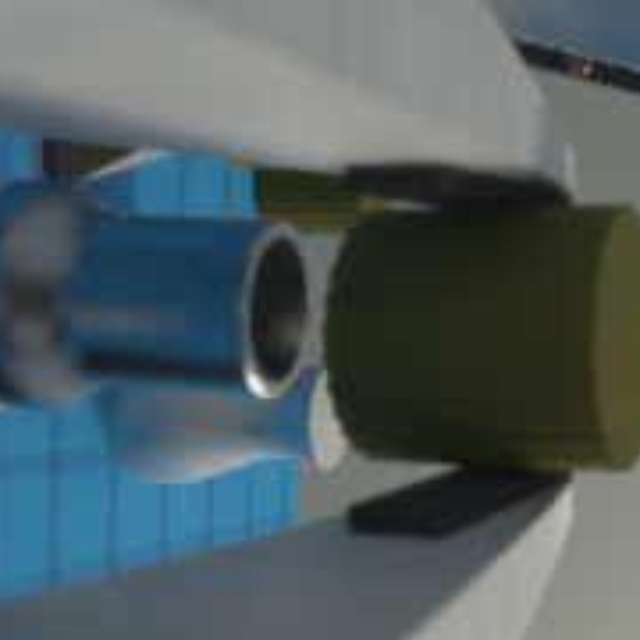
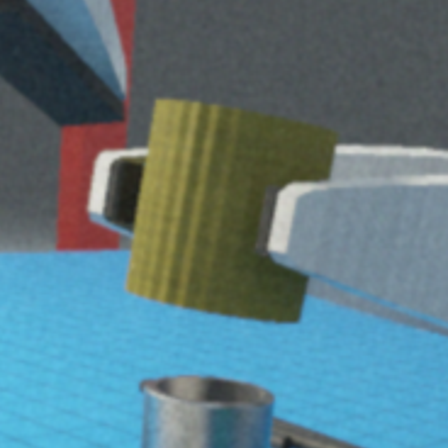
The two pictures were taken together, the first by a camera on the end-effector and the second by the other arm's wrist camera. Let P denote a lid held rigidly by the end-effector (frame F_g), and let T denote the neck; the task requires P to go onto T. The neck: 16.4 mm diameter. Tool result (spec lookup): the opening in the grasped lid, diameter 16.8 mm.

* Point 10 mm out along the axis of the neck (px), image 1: (382, 314)
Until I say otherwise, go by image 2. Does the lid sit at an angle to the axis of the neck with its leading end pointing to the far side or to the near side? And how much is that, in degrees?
3° to the near side
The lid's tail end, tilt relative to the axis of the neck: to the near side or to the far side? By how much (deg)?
3° to the far side
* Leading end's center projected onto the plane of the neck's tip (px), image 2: (205, 385)
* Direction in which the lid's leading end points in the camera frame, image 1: [-0.97, 0.00, 0.25]
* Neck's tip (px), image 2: (209, 389)
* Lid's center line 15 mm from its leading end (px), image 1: (542, 337)
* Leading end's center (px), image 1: (379, 335)
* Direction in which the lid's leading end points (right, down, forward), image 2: [-0.18, 0.96, 0.24]
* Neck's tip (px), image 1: (279, 309)
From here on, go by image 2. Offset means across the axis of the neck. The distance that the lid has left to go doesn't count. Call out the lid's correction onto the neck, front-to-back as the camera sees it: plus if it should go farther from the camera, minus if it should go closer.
-2.0 mm
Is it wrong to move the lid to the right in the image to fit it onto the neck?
No
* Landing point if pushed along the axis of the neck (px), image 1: (273, 328)
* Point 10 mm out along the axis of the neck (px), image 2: (217, 309)
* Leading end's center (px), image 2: (212, 304)
